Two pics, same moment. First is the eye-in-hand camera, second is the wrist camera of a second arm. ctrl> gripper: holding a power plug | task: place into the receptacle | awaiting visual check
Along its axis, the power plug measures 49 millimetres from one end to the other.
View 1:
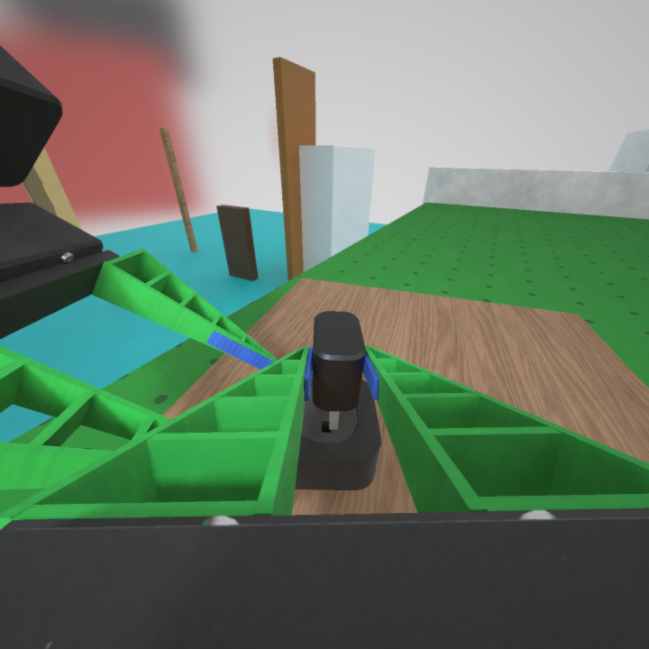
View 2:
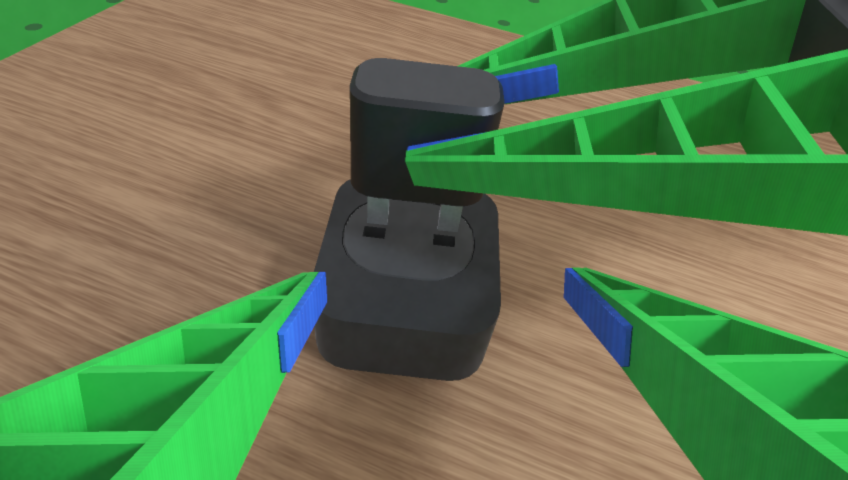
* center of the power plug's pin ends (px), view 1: [332, 407]
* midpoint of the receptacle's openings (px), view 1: [326, 409]
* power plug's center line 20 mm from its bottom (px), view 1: [334, 380]
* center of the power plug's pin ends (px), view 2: [412, 224]
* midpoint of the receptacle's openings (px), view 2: [409, 236]
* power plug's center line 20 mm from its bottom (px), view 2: [418, 174]
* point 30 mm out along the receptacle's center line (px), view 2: [417, 161]
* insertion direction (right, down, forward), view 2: [-0.09, 0.67, 0.74]
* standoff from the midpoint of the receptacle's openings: 2.3 mm
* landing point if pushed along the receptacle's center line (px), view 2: [412, 229]
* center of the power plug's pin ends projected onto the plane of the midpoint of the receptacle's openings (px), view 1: [332, 410]
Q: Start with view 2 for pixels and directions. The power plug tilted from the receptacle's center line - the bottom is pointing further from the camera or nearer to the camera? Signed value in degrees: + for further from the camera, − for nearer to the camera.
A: -1
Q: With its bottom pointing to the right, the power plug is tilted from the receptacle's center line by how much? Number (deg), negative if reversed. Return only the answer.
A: 0
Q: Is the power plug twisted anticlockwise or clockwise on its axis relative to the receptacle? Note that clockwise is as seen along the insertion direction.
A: anticlockwise
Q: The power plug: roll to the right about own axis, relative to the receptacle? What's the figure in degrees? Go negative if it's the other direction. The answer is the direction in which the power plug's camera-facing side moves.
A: +2
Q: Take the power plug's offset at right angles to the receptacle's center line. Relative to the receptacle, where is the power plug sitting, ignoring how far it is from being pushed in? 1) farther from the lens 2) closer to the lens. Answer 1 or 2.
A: 1
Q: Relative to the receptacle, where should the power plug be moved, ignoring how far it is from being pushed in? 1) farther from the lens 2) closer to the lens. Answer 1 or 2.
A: 2
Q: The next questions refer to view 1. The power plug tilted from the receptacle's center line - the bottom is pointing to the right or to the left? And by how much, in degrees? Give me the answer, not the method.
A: 1° left
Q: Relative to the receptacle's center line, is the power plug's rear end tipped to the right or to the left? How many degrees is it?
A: 1° right
